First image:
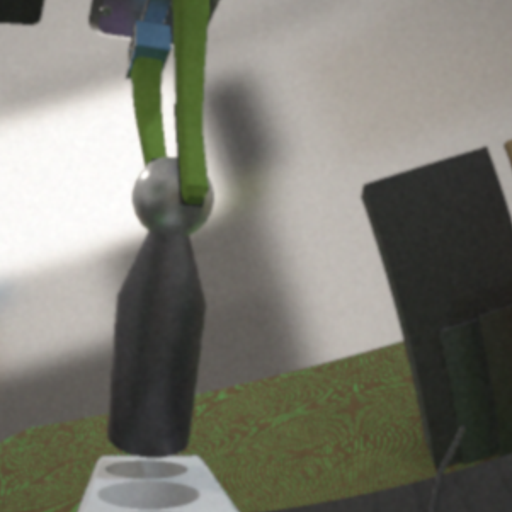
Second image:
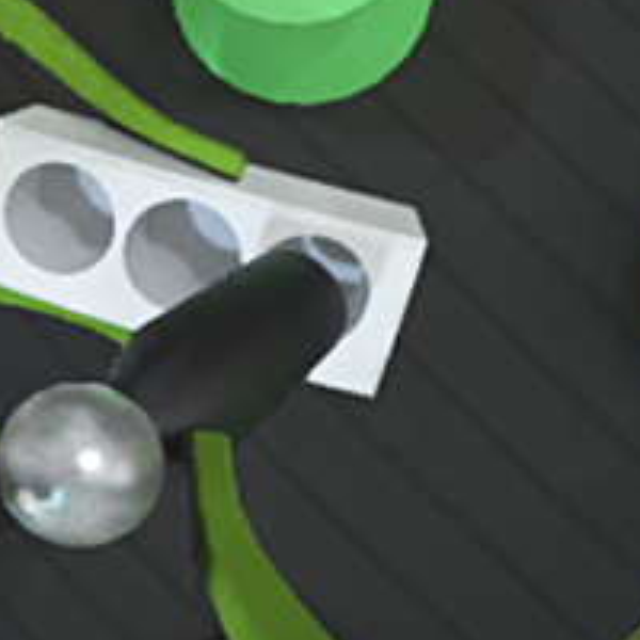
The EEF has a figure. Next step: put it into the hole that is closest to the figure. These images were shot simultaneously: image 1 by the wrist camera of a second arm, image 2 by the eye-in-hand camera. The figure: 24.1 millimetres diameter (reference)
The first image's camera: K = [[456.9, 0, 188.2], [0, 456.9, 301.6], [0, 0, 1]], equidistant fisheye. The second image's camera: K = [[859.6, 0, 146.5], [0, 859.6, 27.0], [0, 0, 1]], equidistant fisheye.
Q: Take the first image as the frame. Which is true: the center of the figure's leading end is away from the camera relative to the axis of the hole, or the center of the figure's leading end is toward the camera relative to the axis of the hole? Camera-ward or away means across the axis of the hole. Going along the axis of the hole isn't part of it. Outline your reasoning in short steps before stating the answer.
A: The first image: leading end at (148, 438), hole at (146, 468)
The second image: leading end at (289, 308), hole at (308, 292)
Let g be the gap along the axis, d the offset away from the first image's camera, and s the offset to the right in the first image
s ≈ 0.6 mm
In the first image it looks 9.1 mm out along the axis: 0.97 g + 0.23 d = 9.1
In the second image it looks -3.5 mm across the axis (right is positive): 0.98 d - 0.22 s = -3.5
Solving: g = 10.2 mm, d = -3.4 mm
=> Toward

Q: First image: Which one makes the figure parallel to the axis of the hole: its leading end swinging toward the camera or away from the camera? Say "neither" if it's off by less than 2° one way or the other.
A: Toward

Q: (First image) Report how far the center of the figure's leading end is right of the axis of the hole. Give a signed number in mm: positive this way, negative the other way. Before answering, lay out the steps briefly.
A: Leading end at (148, 438), hole at (146, 468)
Gap along the axis ≈ 10.1 mm
Pushed straight in, it lands at (148, 471)
Its miss has a component of 2.1 px right
Scale that way ≈ 3.35 px/mm
Offset = 2.1 / 3.35 = 0.6 mm
=> 0.6

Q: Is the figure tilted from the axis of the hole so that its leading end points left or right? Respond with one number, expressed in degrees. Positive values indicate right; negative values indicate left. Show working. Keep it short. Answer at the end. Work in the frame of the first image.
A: Leading end at (148, 438)
50 mm back along its center line: (165, 267)
If it were straight, that would be at (149, 269)
The difference has a component of 14.4 px right
At about 3.56 px/mm, that's 14.4 / 3.56 = 4.0 mm
Its tail end leans asin(4.0 / 50) = 5° that way, so its leading end points left
=> -5

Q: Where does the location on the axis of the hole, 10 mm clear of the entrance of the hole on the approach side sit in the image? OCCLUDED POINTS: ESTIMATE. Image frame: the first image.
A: (146, 436)

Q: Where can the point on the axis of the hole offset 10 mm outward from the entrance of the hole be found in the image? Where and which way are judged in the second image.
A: (307, 310)

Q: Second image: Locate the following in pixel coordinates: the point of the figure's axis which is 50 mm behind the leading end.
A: (154, 411)

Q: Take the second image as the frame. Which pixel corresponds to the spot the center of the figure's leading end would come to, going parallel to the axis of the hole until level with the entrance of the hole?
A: (291, 290)

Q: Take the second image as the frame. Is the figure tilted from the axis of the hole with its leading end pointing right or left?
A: Right

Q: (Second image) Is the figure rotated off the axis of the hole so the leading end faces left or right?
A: Right
